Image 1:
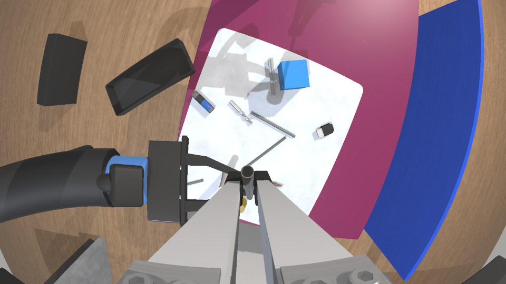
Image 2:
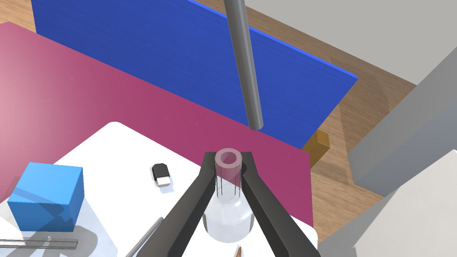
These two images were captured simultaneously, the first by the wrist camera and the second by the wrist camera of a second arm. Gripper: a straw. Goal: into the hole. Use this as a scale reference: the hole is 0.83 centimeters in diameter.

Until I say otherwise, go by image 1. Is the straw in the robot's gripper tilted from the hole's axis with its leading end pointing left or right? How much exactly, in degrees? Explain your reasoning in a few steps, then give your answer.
Leading end at x=249, y=196
50 mm back along its center line: x=249, y=191
If it were straight, that would be at x=250, y=203
The difference has a component of 1.0 px left
At about 1.19 px/mm, that's 1.0 / 1.19 = 0.8 mm
Its tail end leans asin(0.8 / 50) = 1° that way, so its leading end points right
=> 1° right
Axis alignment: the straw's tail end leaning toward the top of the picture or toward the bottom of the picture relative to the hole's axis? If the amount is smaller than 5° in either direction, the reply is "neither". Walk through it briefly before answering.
Leading end at x=249, y=196
50 mm back along its center line: x=249, y=191
If it were straight, that would be at x=250, y=203
The difference has a component of 12.0 px toward the top of the picture
At about 1.17 px/mm, that's 12.0 / 1.17 = 10.3 mm
Its tail end leans asin(10.3 / 50) = 12° that way, so its leading end points toward the bottom of the picture
=> up
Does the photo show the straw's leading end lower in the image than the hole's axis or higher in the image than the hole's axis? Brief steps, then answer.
Leading end at x=249, y=196, hole at x=247, y=184
Gap along the axis ≈ 18.7 mm
Pushed straight in, it lands at x=249, y=195
Its miss has a component of 11.0 px toward the bottom of the picture
Scale that way ≈ 0.85 px/mm
Offset = 11.0 / 0.85 = 12.9 mm
=> lower
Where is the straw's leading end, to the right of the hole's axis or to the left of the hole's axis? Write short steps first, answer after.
Leading end at x=249, y=196, hole at x=247, y=184
Gap along the axis ≈ 18.7 mm
Pushed straight in, it lands at x=249, y=195
Its miss has a component of 2.5 px right
Scale that way ≈ 0.86 px/mm
Offset = 2.5 / 0.86 = 2.9 mm
=> right
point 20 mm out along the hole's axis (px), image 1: x=247, y=185
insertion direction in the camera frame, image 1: [-0.02, 0.15, 0.99]
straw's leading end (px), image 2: x=256, y=125
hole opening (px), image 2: x=228, y=157
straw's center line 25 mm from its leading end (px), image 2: x=247, y=79
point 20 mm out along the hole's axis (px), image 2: x=228, y=127
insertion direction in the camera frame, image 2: [0.00, 0.75, 0.66]
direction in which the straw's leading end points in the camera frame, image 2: [0.20, 0.73, 0.66]
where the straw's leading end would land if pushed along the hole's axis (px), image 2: x=253, y=153
